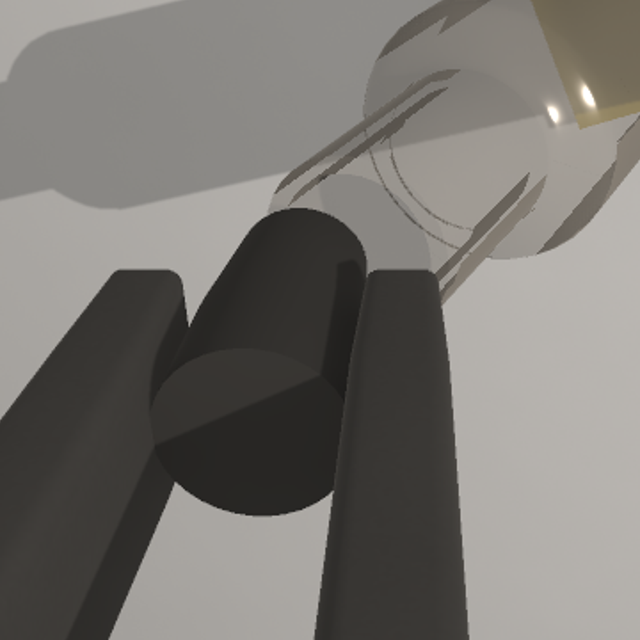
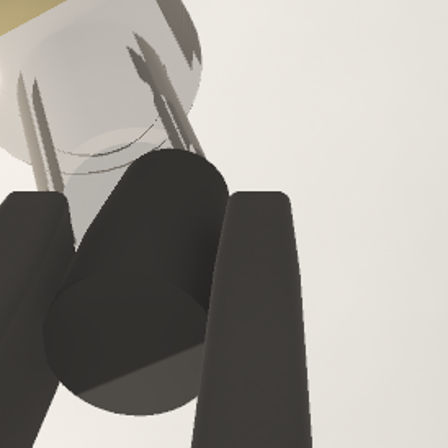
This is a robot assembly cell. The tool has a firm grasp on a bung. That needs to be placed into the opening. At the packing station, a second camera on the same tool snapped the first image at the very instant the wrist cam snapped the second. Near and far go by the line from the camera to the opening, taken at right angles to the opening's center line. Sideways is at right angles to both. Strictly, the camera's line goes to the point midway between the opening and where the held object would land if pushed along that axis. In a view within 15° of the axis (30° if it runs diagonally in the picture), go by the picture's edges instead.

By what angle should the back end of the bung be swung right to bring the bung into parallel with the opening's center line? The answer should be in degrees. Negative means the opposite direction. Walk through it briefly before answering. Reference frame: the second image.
Tip at [174, 197]
30 mm back along its center line: [139, 318]
If it were straight, that would be at [224, 321]
The difference has a component of 78.8 px left
At about 8.36 px/mm, that's 78.8 / 8.36 = 9.4 mm
Its back end leans asin(9.4 / 30) = 18° that way, so its tip points right
So: 18

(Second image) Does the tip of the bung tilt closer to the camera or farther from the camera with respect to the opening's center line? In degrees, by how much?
8° farther

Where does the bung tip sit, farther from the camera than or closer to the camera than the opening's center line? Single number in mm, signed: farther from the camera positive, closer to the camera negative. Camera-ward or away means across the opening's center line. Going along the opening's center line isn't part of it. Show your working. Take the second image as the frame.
The second image: tip at [174, 197], opening at [132, 203]
The first image: tip at [303, 264], opening at [355, 250]
Let g be the gap along the axis, d the offset away from the second image's camera, and s the offset to the right in the second image
s ≈ 5.9 mm
In the second image it looks 1.0 mm out along the axis: 0.54 g + 0.84 d - 0.03 s = 1.0
In the first image it looks 5.9 mm out along the axis: 0.59 g - 0.44 d + 0.68 s = 5.9
Solving: g = 2.9 mm, d = -0.4 mm
So: -0.4
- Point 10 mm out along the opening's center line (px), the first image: [317, 284]
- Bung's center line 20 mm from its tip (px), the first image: [277, 351]
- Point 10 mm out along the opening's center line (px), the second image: [145, 241]
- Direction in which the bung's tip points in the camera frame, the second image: [0.00, -0.49, 0.87]
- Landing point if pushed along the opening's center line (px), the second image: [170, 187]
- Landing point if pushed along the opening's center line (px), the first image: [314, 255]

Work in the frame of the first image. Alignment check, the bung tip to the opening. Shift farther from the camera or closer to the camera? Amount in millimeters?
5.2 mm closer

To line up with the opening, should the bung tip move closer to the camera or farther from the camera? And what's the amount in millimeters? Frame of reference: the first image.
5.2 mm closer
